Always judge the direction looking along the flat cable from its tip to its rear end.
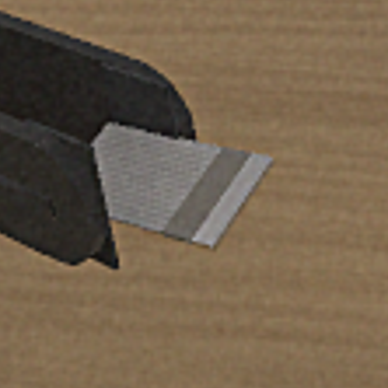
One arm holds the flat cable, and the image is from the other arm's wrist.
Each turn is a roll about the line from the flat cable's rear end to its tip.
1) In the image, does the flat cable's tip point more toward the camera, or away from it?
Toward
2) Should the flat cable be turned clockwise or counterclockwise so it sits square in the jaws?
Clockwise
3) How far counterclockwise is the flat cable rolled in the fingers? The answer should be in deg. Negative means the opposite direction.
10.9
